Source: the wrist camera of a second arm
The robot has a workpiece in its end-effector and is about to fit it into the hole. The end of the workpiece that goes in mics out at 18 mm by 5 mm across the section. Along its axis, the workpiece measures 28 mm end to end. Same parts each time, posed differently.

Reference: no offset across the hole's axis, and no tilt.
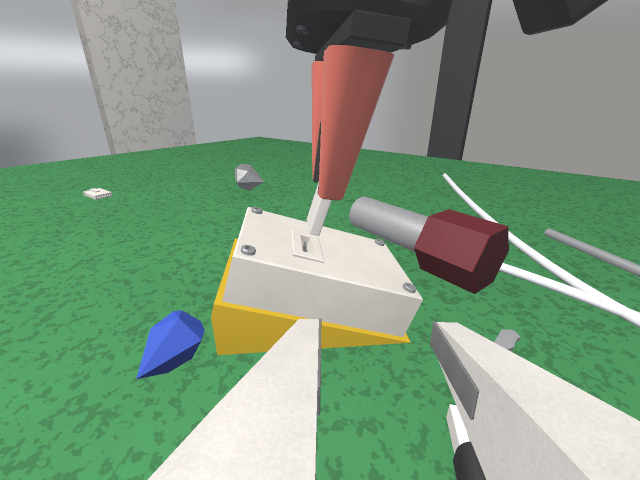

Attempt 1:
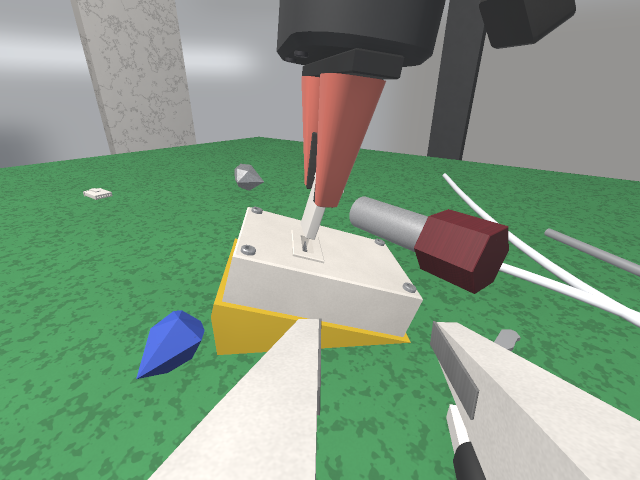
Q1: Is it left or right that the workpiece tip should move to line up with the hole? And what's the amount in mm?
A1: Right, 1.9 mm

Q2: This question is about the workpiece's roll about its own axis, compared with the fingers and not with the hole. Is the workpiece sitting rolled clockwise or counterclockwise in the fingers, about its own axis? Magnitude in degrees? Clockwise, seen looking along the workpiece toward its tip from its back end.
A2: 0 degrees

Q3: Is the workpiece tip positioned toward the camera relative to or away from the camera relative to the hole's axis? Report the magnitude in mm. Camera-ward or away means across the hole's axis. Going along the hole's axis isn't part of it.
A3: Away, 8.7 mm

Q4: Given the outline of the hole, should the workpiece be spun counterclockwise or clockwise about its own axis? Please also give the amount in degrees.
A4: Clockwise, 5 degrees

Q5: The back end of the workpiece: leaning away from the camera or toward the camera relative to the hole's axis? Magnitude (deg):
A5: 0 degrees
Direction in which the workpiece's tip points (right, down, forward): [-0.30, 0.88, 0.38]
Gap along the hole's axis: 2.9 mm

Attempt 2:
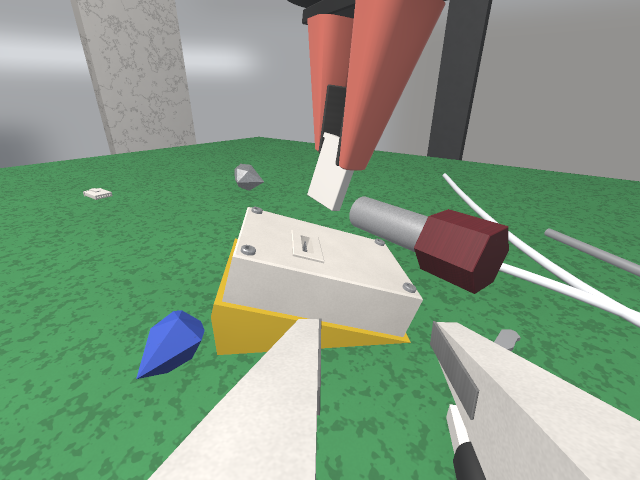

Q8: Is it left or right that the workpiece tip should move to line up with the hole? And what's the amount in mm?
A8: Left, 0.9 mm

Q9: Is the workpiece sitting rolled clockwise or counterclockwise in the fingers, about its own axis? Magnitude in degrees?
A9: Counterclockwise, 20 degrees

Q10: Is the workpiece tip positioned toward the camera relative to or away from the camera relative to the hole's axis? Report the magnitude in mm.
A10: Toward, 5.2 mm

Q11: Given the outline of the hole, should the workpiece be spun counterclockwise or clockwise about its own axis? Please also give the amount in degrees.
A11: Clockwise, 34 degrees

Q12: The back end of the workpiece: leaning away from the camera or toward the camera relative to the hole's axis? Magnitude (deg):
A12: 0 degrees
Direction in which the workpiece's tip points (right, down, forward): [-0.30, 0.88, 0.38]
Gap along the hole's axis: 23.5 mm
